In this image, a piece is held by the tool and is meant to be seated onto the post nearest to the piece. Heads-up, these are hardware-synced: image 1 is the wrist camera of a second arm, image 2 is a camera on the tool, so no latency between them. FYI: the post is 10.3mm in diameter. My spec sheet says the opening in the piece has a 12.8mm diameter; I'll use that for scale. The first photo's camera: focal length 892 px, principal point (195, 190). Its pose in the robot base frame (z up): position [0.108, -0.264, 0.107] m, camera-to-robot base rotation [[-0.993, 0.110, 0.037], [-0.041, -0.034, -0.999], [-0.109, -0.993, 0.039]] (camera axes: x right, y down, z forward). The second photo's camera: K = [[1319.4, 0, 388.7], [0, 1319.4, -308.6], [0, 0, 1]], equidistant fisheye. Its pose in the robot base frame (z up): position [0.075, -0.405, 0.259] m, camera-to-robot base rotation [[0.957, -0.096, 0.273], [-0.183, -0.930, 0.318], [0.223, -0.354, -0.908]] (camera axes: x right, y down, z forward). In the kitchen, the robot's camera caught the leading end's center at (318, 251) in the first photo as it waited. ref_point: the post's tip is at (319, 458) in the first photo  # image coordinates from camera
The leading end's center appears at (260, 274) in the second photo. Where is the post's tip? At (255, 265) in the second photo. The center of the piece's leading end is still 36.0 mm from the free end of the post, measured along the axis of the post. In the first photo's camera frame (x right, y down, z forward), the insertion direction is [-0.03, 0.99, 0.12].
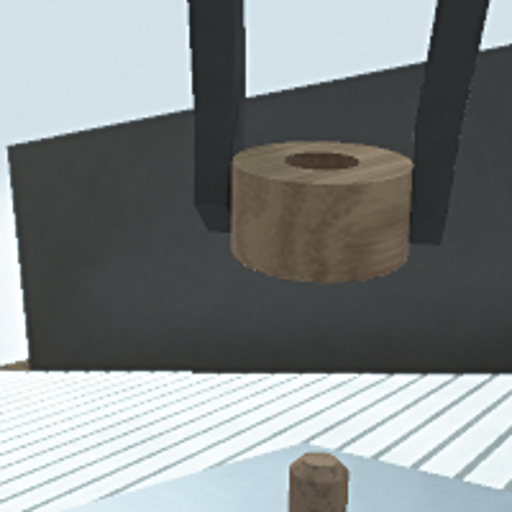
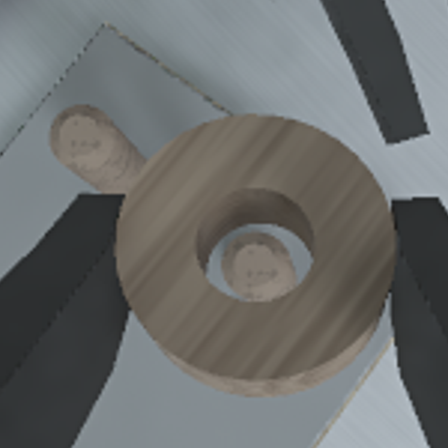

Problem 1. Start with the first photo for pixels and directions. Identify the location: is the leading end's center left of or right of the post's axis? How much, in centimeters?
0.20 cm left
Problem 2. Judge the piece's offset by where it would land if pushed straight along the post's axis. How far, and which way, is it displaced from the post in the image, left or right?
2.0 mm left
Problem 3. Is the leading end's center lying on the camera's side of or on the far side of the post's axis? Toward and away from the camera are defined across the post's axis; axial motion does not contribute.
Far side
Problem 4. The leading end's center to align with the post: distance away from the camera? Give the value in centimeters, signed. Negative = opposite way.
-0.34
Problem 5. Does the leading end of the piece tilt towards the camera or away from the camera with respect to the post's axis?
Away
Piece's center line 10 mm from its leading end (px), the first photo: (320, 195)
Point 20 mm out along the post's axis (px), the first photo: (325, 347)
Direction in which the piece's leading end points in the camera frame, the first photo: [0.01, 0.96, 0.27]
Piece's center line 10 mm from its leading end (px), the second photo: (257, 256)
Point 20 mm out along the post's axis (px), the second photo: (248, 256)
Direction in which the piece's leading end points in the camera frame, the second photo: [-0.05, 0.60, 0.79]
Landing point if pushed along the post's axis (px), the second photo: (271, 287)
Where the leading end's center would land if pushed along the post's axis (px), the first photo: (308, 449)
